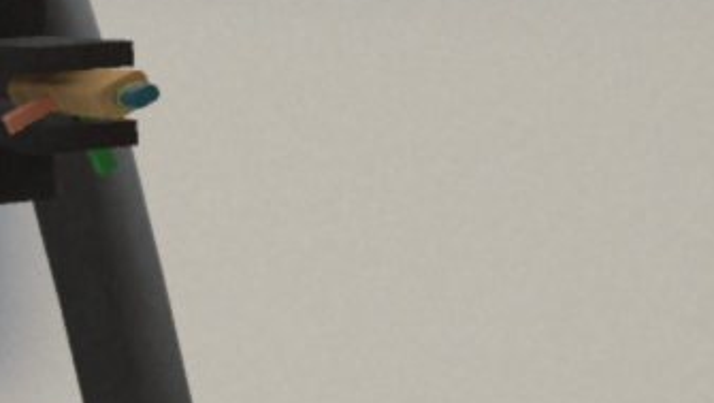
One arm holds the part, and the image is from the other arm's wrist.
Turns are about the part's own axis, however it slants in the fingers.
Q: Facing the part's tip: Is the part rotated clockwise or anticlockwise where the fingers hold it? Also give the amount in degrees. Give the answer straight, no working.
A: 22.5 degrees anticlockwise

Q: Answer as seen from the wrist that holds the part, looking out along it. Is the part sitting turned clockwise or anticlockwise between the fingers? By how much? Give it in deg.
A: 22.5 degrees clockwise

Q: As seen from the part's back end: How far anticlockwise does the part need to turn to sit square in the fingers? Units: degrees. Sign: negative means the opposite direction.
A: 22.5
